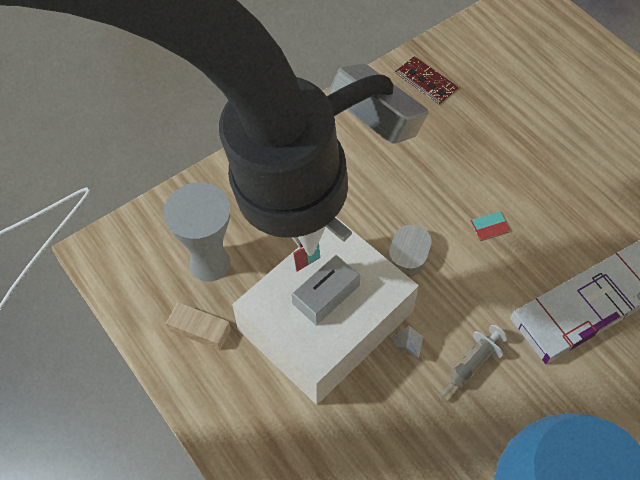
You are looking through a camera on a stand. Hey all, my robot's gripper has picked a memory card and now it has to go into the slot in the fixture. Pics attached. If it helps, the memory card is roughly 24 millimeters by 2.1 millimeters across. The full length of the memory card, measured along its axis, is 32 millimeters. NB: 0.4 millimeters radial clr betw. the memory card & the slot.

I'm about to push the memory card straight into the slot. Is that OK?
Not yet. Tilt the memory card's top 3° right and 2° to the far side, pivoting on its leading end. Roll it 12° counterclockwise, as seen from its top. Move the memory card 13.5 mm right and 14.0 mm to the near side. Then slide it straight in.

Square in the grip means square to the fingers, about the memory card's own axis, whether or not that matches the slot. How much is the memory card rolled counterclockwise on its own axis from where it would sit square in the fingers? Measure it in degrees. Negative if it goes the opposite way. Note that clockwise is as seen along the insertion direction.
-12

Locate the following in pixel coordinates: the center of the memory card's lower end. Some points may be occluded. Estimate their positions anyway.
(308, 264)

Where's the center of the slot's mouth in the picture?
(324, 279)

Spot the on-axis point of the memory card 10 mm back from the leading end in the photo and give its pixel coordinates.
(307, 258)

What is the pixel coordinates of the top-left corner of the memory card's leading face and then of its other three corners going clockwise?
(295, 270), (319, 256), (320, 258), (296, 272)

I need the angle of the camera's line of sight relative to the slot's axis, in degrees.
28°

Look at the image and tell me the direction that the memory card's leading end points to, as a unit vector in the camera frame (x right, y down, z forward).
[0.05, 0.48, 0.88]

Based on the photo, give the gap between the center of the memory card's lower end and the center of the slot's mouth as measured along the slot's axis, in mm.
1.5 mm

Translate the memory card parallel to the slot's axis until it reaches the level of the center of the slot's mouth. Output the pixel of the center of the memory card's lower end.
(308, 265)

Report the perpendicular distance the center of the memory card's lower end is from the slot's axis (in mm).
19.5 mm
